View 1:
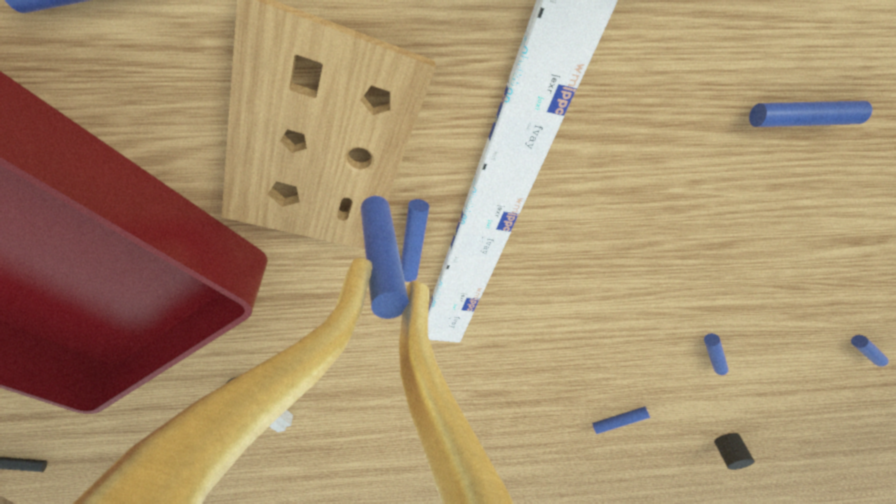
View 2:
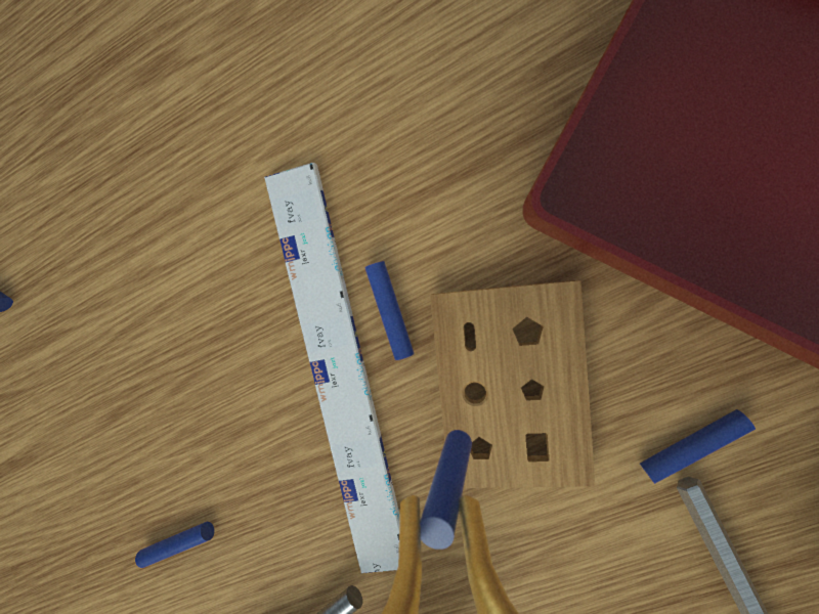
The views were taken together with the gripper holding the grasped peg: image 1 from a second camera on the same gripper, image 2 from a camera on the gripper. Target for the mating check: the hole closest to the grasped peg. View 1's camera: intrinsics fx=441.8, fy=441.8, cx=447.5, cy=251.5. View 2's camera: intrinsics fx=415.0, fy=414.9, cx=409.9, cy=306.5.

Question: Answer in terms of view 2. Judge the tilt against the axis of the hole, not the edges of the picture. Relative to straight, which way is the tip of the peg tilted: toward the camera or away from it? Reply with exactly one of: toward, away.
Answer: toward
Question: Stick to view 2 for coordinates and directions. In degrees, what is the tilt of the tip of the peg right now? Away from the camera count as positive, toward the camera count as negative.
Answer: -7°
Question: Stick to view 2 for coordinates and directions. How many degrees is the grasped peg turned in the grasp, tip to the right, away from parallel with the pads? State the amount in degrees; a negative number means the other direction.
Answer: 14
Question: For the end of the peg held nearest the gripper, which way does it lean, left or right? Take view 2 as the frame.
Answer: left
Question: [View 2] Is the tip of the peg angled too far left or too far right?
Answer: Too far right
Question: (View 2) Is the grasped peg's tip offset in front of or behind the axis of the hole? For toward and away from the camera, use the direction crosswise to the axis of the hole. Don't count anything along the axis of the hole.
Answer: behind
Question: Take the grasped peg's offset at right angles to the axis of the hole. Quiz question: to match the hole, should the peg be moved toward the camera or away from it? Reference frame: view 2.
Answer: Toward it
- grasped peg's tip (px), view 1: (375, 208)
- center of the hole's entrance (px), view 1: (359, 159)
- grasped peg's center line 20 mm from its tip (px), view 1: (382, 253)
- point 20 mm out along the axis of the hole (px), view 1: (355, 195)
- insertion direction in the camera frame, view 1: [-0.08, -0.68, 0.73]
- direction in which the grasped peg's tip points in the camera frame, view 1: [-0.21, -0.62, 0.76]
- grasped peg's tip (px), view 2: (458, 441)
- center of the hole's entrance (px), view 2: (475, 393)
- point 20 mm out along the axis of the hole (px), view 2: (474, 412)
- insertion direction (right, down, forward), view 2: [0.16, -0.10, 0.98]
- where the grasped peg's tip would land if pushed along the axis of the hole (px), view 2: (462, 407)
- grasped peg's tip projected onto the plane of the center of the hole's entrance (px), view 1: (378, 151)
